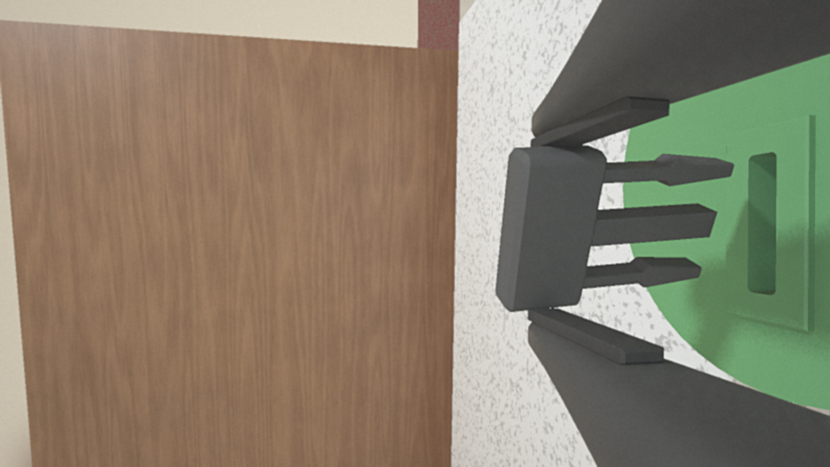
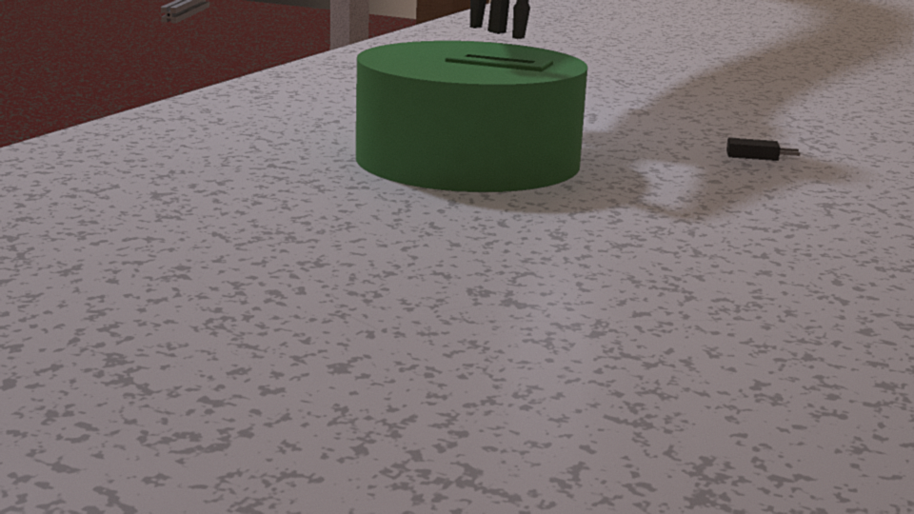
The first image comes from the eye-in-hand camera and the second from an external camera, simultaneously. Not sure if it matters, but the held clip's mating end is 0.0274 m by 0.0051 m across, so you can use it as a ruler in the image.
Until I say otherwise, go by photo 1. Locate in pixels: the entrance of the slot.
[761, 223]
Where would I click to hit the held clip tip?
[705, 219]
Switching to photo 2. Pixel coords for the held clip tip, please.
[496, 32]
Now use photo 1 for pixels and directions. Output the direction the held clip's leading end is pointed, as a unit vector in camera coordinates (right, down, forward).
[0.98, -0.07, 0.18]
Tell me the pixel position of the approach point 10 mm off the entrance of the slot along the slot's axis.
[718, 224]
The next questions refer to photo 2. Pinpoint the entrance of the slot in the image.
[499, 58]
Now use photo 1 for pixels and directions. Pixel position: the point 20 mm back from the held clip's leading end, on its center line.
[617, 226]
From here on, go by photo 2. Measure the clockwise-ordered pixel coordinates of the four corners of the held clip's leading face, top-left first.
[469, 27], [477, 26], [525, 38], [517, 39]
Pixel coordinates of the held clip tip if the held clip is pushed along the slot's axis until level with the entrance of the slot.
[495, 59]
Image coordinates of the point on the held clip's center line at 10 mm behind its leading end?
[499, 7]
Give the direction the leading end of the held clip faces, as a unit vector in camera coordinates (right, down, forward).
[-0.09, 0.93, 0.35]
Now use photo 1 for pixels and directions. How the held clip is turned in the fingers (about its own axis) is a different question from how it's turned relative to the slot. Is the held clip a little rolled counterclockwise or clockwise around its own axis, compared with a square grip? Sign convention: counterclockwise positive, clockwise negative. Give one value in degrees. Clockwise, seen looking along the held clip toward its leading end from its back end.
-23
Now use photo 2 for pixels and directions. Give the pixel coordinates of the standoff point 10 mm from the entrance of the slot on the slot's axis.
[500, 33]
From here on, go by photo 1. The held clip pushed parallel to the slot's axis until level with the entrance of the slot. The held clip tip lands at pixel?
[749, 219]
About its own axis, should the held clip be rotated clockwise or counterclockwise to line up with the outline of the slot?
counterclockwise
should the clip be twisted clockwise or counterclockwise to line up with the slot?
counterclockwise
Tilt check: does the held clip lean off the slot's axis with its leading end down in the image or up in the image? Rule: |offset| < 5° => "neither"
neither
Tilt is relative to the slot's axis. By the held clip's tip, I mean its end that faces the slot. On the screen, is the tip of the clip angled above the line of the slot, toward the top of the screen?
Yes
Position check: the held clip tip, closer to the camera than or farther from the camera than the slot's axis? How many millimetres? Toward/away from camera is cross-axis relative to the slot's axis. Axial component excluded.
3 mm farther
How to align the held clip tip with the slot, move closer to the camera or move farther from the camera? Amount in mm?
3 mm closer
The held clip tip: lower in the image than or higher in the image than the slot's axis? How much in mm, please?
1 mm higher
